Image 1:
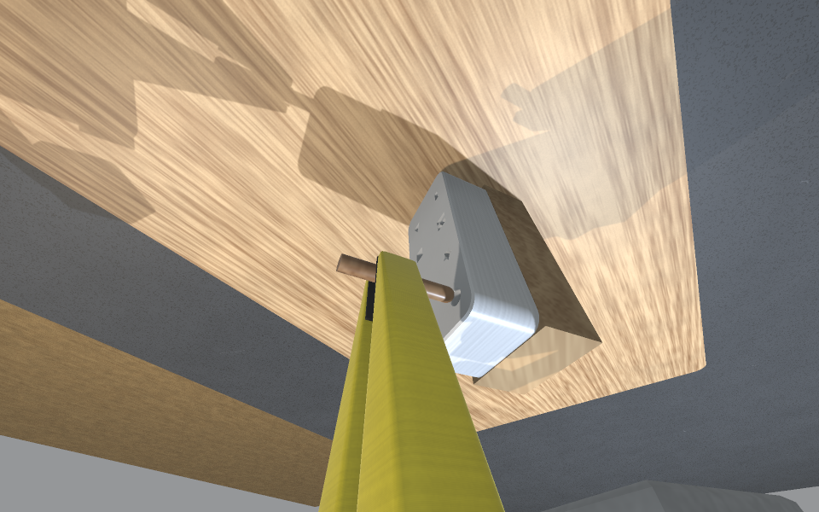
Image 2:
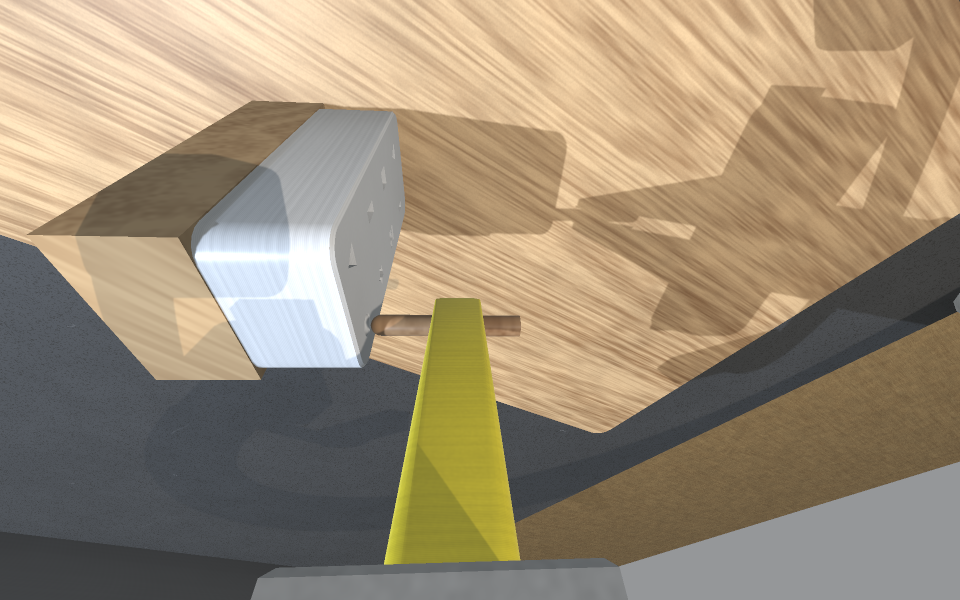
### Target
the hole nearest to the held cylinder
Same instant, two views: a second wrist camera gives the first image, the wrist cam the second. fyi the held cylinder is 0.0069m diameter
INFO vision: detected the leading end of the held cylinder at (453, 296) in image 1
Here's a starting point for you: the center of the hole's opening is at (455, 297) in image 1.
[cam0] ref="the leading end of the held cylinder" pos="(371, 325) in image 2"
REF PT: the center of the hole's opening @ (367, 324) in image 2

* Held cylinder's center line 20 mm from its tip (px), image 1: (409, 283)
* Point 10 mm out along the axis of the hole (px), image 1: (434, 290)
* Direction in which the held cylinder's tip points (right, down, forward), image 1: [0.90, 0.30, 0.31]
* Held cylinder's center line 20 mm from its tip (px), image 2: (433, 325)
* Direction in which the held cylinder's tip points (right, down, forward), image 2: [-1.00, -0.01, -0.05]
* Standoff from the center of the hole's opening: 0.0012 m
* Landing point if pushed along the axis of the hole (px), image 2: (367, 325)
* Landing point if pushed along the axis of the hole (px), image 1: (455, 297)
